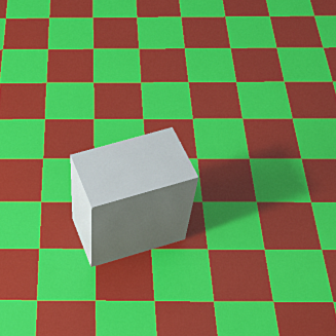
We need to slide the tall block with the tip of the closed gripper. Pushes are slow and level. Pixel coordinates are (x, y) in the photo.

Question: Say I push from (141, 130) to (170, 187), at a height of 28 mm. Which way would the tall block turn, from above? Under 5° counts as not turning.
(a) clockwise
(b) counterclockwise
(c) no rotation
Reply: a
